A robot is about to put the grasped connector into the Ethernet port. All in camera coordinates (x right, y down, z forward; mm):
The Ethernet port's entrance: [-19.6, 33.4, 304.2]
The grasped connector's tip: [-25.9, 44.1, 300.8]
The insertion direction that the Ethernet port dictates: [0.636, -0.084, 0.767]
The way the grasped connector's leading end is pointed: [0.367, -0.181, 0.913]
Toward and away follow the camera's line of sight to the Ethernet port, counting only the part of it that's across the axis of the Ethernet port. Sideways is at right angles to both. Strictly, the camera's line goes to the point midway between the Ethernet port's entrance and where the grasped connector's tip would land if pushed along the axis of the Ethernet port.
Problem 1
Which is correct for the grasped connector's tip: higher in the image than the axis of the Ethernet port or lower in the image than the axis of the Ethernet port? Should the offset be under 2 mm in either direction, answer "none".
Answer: Lower

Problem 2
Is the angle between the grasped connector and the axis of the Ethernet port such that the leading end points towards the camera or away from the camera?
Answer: Away

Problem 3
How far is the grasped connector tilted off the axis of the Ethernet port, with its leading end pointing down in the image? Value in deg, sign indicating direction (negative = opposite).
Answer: -10

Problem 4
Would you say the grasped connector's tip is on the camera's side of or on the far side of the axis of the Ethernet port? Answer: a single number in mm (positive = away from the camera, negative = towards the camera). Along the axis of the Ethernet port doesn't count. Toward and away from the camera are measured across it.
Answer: 5
